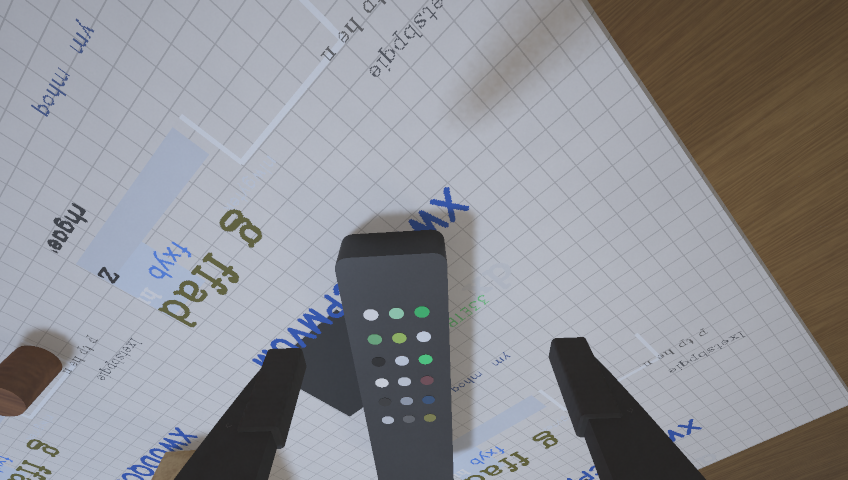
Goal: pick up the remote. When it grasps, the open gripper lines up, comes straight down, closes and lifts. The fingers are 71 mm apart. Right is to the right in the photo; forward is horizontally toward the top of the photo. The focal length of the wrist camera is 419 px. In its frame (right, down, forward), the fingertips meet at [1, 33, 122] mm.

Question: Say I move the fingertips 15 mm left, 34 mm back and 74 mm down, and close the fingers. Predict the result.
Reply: It's held firmly, and lifts cleanly.

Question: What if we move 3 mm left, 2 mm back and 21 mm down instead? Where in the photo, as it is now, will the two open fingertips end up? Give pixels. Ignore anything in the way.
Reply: [310, 313] and [521, 305]

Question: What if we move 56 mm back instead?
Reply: [328, 466] and [524, 458]

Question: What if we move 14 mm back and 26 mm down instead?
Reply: [326, 328] and [523, 320]

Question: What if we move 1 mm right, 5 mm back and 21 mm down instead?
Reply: [322, 320] and [532, 312]

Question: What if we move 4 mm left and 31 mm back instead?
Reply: [306, 423] and [522, 414]

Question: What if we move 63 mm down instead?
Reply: [338, 240] and [507, 234]
